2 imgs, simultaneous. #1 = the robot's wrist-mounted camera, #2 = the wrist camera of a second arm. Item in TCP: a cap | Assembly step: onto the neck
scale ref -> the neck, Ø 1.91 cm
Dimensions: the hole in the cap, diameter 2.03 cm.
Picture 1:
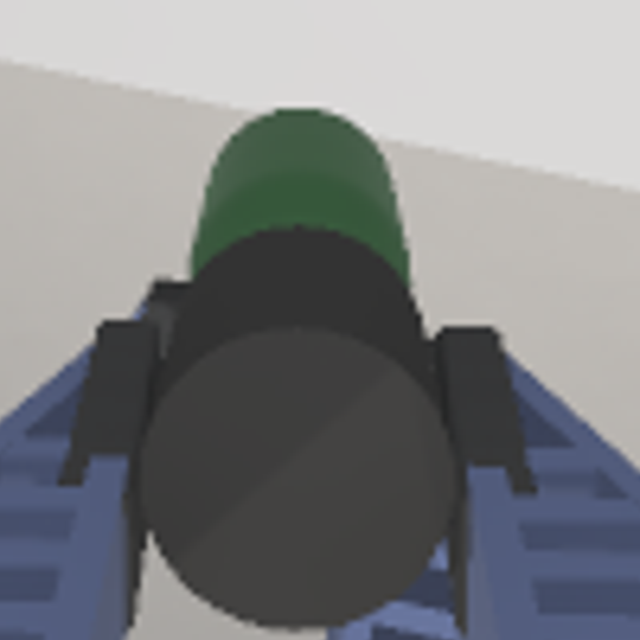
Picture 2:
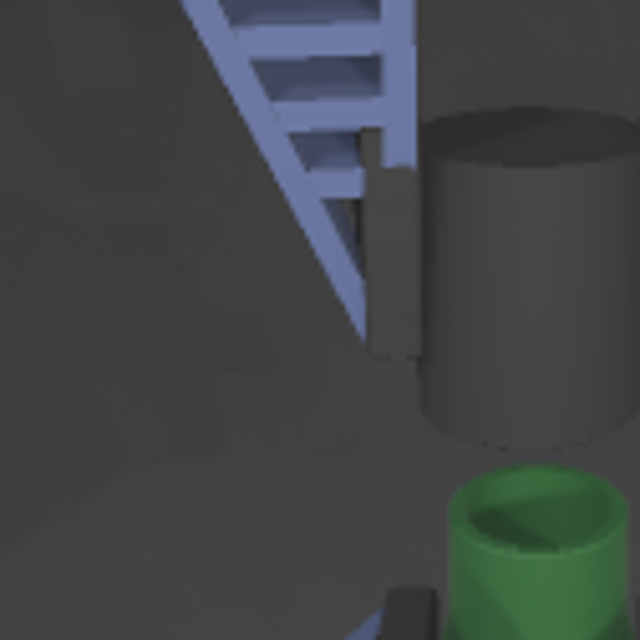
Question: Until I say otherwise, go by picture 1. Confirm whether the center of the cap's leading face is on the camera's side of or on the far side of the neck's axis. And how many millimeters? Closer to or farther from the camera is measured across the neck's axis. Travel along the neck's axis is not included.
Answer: camera's side, 4.3 mm
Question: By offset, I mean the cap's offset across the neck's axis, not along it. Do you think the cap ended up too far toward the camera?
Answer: Yes
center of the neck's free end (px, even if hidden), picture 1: (298, 354)
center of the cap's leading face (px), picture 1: (298, 349)
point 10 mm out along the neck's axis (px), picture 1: (298, 392)
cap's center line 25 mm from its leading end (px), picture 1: (296, 460)
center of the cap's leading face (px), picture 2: (529, 398)
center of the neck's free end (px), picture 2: (538, 506)
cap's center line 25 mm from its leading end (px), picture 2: (529, 172)
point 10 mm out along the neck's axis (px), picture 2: (538, 421)
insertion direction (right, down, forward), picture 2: [0.00, 0.94, 0.34]
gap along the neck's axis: 10.6 mm
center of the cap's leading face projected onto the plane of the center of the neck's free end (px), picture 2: (530, 486)
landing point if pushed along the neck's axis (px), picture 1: (298, 313)
